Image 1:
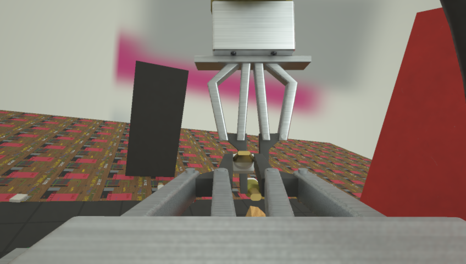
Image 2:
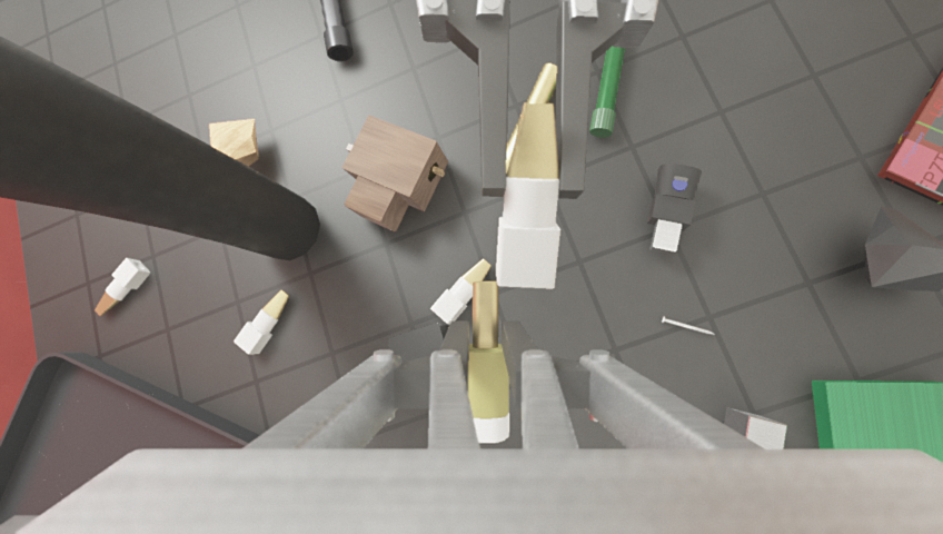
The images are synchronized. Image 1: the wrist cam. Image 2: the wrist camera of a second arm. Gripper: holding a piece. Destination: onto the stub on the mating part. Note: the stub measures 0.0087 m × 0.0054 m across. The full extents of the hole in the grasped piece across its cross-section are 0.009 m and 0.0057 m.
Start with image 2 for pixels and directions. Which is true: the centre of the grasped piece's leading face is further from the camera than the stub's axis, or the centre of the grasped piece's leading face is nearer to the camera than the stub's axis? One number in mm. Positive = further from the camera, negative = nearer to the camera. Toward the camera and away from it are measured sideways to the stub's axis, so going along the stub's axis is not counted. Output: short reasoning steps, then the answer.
Image 2: leading end at [524, 280], stub at [485, 282]
Image 1: leading end at [243, 165], stub at [255, 197]
Let g be the gap along the axis, d the offset away from image 2's camera, and s the offset to the right in image 2
s ≈ 11.8 mm
In image 2 it looks 0.6 mm out along the axis: 1.0 g + 0.08 d = 0.6
In image 1 it looks -25.4 mm out along the axis: 0.27 g + 0.86 d - 0.43 s = -25.4
Solving: g = 2.6 mm, d = -24.4 mm
Answer: -24.4
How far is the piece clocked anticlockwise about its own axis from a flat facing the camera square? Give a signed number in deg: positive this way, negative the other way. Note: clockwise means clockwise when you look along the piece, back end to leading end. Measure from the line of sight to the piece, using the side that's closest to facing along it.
7
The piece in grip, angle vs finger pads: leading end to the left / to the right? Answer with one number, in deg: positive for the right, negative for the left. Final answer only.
-1
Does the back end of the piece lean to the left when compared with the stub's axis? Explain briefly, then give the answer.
Leading end at [524, 280]
30 mm back along its center line: [532, 172]
If it were straight, that would be at [524, 172]
The difference has a component of 6.6 px to the right
At about 3.73 px/mm, that's 6.6 / 3.73 = 1.8 mm
Its back end leans asin(1.8 / 30) = 3° that way, so its leading end points to the left
Answer: No
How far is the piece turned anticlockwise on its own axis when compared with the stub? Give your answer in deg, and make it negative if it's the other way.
0
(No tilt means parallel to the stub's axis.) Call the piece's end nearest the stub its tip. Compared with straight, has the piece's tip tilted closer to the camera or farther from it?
Farther from the camera.
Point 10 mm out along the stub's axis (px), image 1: [257, 200]
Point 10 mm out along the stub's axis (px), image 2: [485, 252]
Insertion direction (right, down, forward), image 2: [0.00, 1.00, 0.05]
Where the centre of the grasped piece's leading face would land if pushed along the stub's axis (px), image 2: [524, 289]
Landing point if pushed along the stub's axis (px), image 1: [242, 165]
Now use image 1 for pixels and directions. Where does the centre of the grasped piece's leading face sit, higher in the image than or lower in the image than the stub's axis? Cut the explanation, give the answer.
Higher
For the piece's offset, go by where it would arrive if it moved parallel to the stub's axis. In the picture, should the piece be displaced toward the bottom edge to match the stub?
Yes
